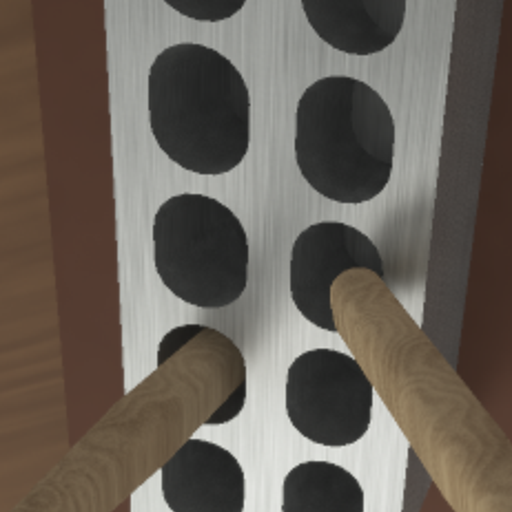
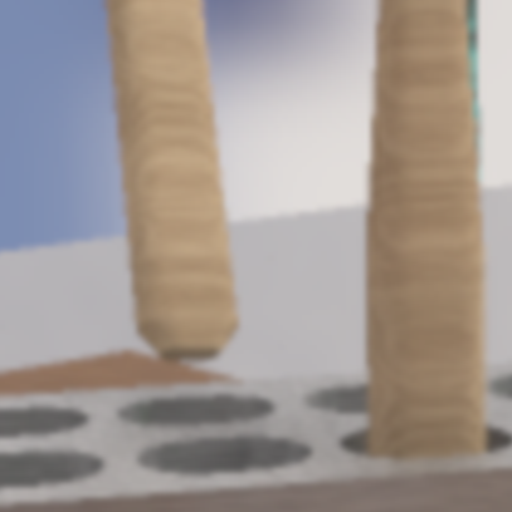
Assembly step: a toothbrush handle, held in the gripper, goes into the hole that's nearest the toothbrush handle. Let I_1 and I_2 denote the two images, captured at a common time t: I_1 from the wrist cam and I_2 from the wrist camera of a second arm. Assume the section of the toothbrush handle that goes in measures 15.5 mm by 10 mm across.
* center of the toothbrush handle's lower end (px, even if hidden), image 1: (353, 297)
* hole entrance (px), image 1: (336, 278)
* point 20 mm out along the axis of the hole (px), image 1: (301, 315)
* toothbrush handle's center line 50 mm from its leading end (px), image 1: (448, 429)
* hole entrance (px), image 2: (196, 409)
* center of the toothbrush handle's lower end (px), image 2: (190, 354)
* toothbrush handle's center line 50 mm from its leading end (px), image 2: (159, 55)
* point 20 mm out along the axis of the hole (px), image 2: (191, 272)
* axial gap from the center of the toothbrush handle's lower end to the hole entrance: 7.1 mm
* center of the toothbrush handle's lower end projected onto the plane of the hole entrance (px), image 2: (192, 401)
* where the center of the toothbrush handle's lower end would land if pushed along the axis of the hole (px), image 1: (363, 284)

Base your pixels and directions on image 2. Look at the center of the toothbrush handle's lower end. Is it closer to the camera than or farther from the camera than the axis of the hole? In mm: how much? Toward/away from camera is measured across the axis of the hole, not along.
farther, 5.4 mm

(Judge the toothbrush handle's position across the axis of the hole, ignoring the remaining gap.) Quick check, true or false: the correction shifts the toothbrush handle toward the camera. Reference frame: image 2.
True

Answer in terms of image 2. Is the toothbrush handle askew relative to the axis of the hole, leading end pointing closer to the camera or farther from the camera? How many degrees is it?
closer, 32 deg

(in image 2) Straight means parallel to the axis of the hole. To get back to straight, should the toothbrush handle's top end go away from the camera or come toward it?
Toward

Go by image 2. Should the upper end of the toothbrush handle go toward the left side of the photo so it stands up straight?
No

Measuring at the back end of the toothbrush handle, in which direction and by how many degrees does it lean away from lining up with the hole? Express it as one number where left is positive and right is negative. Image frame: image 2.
+4°

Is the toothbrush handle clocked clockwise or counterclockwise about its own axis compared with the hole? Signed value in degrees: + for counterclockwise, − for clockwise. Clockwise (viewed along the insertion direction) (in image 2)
12

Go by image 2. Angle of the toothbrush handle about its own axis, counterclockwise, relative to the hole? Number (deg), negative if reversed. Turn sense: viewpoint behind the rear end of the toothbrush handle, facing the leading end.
12

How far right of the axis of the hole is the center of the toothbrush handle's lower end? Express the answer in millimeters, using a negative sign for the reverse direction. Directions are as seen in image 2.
-0.6
